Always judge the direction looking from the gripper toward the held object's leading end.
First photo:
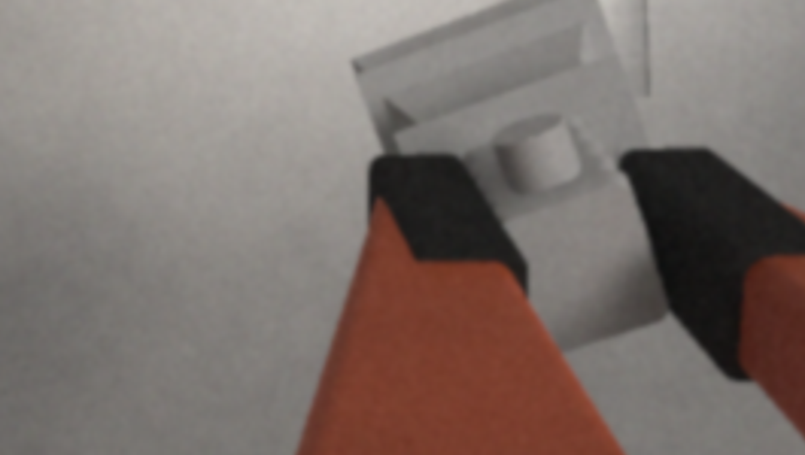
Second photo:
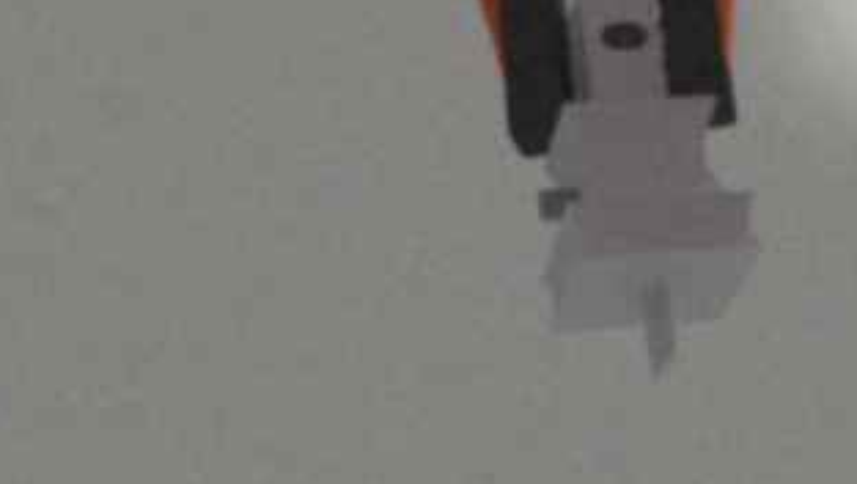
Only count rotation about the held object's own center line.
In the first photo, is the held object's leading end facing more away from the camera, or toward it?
Away
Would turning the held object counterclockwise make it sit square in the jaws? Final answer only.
No
